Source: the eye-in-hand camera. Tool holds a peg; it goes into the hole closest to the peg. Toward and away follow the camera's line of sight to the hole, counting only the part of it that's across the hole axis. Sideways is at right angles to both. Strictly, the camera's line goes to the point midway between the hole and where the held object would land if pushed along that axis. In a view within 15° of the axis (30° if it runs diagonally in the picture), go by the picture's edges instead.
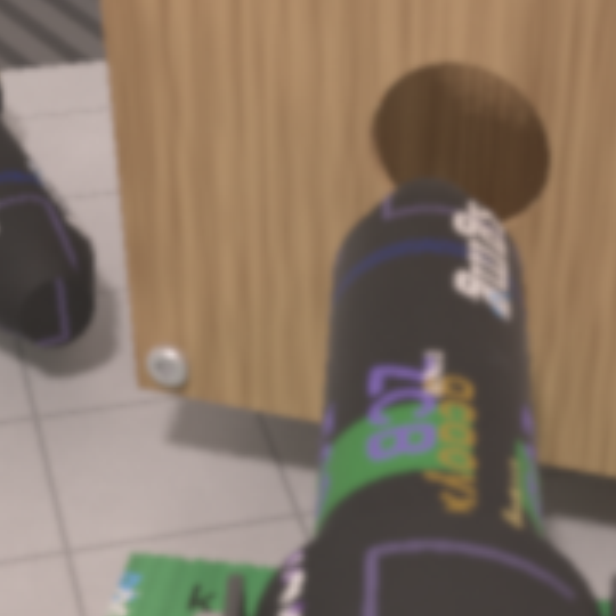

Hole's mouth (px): [459, 151]
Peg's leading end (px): [428, 222]
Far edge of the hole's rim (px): [420, 222]
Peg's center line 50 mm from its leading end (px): [428, 472]
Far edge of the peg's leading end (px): [407, 261]
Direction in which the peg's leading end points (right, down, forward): [0.00, -0.68, 0.74]
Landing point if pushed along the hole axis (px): [443, 194]
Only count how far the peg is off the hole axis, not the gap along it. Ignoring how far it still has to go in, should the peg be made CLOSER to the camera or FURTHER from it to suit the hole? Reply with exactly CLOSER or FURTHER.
CLOSER
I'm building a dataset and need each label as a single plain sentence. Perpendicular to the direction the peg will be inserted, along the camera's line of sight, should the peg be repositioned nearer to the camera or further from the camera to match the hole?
It should be repositioned nearer to the camera.
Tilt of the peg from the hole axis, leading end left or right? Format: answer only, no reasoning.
Left
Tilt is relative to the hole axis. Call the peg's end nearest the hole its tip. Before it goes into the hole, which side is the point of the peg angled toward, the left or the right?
It's angled toward the left.
